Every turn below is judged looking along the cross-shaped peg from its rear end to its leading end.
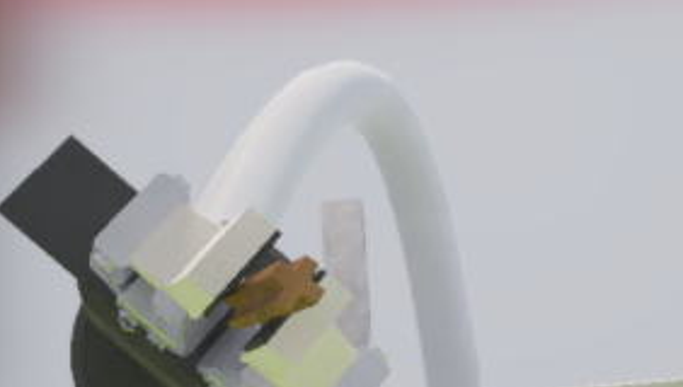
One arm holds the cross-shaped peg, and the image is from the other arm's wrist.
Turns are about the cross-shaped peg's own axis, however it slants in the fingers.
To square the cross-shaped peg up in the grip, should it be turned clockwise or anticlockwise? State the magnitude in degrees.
9° anticlockwise
